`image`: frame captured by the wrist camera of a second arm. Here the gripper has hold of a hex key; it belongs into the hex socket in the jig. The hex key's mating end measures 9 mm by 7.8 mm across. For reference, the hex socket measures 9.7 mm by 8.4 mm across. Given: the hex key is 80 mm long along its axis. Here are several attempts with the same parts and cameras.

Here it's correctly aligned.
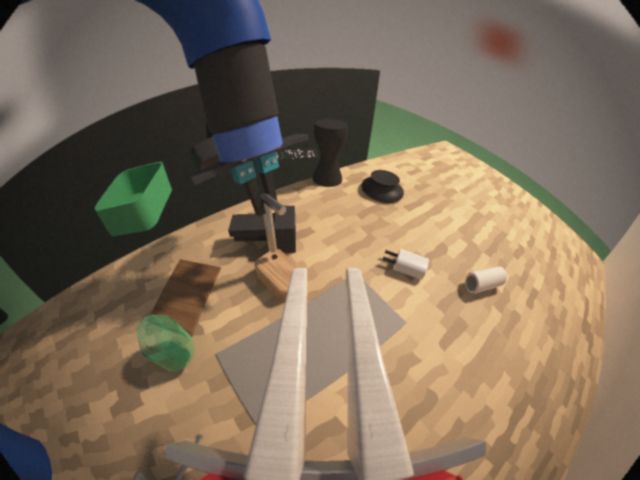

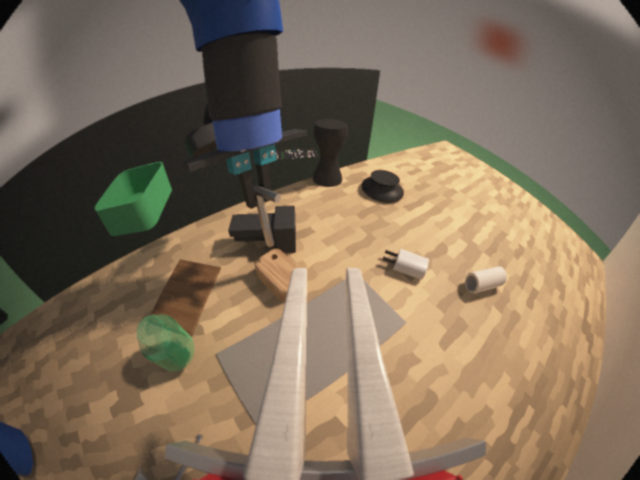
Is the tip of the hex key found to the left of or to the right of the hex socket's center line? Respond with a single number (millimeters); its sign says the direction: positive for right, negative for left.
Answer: -1.7
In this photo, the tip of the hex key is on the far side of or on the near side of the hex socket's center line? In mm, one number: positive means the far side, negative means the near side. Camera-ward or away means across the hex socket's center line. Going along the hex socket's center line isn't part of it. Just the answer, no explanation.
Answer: 2.8
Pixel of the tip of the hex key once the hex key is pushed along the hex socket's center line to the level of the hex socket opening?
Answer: [272, 255]

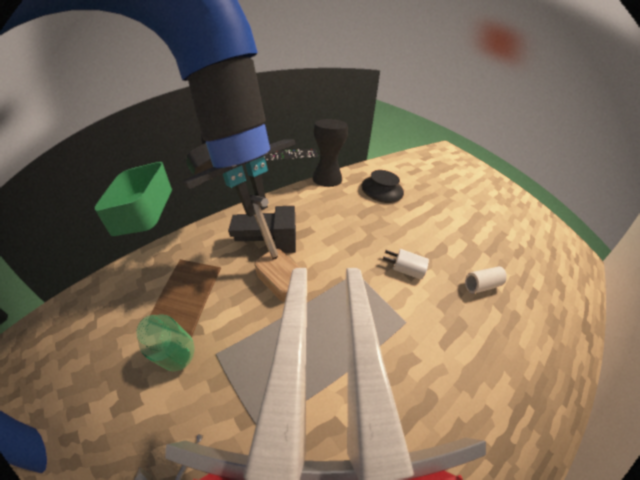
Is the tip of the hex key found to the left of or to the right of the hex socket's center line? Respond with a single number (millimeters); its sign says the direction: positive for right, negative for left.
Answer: 1.1
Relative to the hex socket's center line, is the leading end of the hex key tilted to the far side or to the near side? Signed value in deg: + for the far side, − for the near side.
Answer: -17
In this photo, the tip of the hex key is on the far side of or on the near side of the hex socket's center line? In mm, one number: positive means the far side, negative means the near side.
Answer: -1.6
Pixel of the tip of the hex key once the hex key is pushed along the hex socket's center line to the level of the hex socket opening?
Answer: [275, 257]

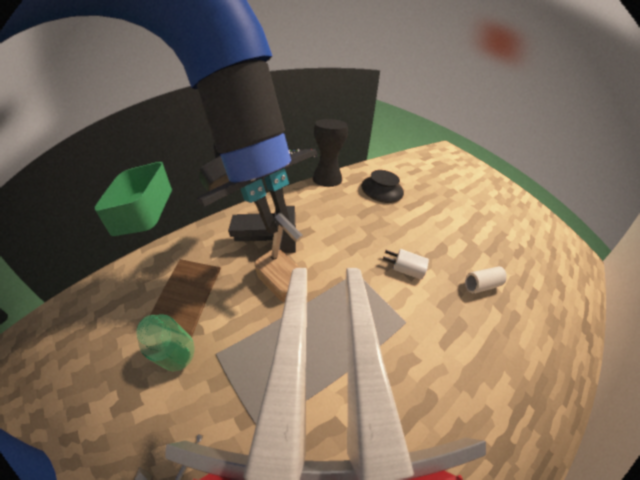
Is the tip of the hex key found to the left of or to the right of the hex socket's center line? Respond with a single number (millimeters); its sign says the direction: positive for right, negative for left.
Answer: 1.1
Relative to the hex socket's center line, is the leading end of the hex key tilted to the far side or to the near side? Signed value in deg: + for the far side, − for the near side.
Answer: 15
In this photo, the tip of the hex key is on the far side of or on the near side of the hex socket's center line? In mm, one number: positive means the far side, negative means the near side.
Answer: 0.8
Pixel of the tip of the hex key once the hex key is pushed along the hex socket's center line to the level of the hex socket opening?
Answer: [274, 256]
